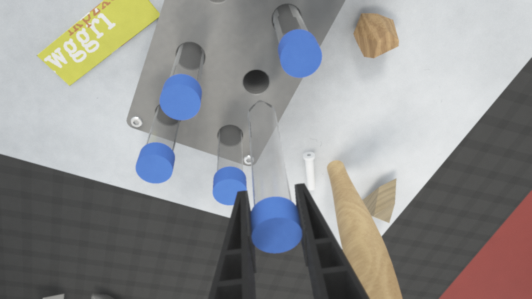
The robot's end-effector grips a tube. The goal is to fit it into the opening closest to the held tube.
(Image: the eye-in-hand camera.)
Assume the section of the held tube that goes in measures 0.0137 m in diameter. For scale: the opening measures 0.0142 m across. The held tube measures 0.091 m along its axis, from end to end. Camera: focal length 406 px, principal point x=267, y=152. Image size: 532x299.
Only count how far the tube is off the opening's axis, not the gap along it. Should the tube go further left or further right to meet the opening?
left
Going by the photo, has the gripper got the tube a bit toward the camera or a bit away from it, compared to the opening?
A bit away from the camera, 3.5 mm.
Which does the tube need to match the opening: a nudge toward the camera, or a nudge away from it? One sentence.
It needs a nudge toward the camera.
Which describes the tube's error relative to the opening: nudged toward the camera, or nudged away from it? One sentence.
It's nudged away from the camera.
